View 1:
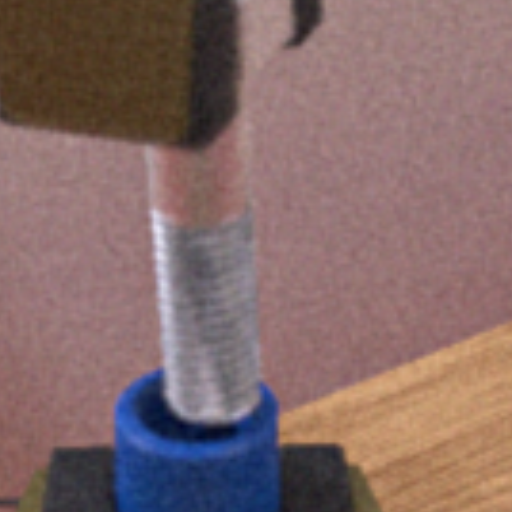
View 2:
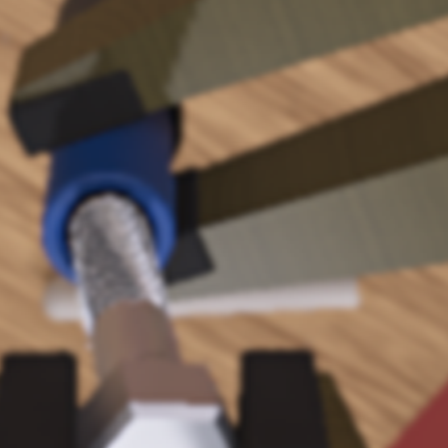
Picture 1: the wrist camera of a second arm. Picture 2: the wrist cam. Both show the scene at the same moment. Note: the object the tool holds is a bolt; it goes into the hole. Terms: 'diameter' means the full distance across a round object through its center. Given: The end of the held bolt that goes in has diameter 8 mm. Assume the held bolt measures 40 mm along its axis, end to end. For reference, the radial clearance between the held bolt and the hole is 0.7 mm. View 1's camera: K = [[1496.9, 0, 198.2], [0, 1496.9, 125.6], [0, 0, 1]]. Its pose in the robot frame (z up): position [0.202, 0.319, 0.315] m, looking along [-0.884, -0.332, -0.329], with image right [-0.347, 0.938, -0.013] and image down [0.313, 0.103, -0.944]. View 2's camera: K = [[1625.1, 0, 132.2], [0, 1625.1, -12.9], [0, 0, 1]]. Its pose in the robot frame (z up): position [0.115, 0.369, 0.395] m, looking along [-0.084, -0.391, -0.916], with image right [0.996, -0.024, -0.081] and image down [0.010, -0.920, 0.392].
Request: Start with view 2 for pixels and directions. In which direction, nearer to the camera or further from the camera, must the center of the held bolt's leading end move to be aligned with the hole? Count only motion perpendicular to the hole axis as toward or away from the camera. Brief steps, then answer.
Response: View 2: tip at [107, 229], hole at [107, 235]
View 1: tip at [214, 393], hole at [196, 405]
Let g be the gap along the axis, d the offset away from view 2's camera, and s the offset to the right in view 2
s ≈ 0.0 mm
In view 2 it looks -0.6 mm out along the axis: 0.5 g + 0.87 d = -0.6
In view 1 it looks 1.0 mm out along the axis: 0.83 g + 0.24 d - 0.51 s = 1.0
Solving: g = 1.7 mm, d = -1.7 mm
So: Further
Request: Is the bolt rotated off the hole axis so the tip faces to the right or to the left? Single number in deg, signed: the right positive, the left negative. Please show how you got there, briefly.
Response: Tip at [107, 229]
30 mm back along its center line: [147, 403]
If it were straight, that would be at [98, 406]
The difference has a component of 48.8 px to the right
At about 11.78 px/mm, that's 48.8 / 11.78 = 4.1 mm
Its tail end leans asin(4.1 / 30) = 8° that way, so its tip points to the left
So: -8
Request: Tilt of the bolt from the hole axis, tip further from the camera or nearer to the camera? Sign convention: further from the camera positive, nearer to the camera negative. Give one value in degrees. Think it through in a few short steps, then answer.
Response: If it were straight, the bolt would be seen about 30° from end-on
It's seen about 30° from end-on
Its tail end leans 30 - 30 = 0°
So: 0
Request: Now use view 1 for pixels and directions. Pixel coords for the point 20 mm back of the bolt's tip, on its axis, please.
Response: [201, 193]
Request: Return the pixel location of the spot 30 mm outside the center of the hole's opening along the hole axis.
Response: [193, 73]
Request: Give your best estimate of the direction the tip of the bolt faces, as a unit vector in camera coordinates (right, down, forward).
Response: [0.06, 0.85, 0.52]
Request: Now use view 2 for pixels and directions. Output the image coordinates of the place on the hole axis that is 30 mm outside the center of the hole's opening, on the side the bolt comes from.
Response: [98, 411]
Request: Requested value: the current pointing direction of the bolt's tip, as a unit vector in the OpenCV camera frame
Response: [-0.13, -0.36, 0.93]
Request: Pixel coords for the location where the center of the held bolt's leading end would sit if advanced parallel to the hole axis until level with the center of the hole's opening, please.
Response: [107, 221]
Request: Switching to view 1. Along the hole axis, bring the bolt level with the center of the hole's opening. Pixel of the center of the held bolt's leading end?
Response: [214, 409]
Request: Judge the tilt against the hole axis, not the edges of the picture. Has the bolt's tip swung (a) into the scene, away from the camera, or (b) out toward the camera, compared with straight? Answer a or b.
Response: a
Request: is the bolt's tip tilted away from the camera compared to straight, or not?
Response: yes
